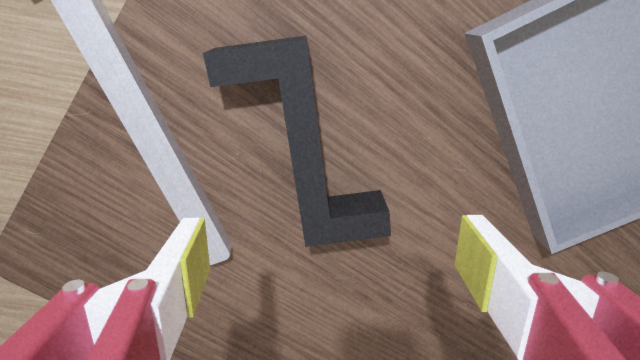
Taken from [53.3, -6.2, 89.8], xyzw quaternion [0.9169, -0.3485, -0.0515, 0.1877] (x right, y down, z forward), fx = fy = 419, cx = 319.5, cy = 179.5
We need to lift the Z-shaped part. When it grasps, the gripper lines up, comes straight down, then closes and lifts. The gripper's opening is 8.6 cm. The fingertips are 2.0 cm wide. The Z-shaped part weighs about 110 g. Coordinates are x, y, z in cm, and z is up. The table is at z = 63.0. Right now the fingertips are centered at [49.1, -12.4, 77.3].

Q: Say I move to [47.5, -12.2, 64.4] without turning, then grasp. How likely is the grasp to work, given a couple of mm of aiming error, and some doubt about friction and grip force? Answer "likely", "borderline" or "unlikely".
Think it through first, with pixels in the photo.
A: Open fingertips: [230, 150] and [366, 150]
Their height above the table: 1.4 cm
Way in: clear.
The fingers overlap it by 1.9 cm from their tips.
Width at the pads: 1.9 cm
Once gripped, the pads press on it head-on.
Weight: about 110 g
Center of mass: [305, 144], 0.5 cm horizontally from the middle of where it's gripped
The pads can hold that.
Answer: likely
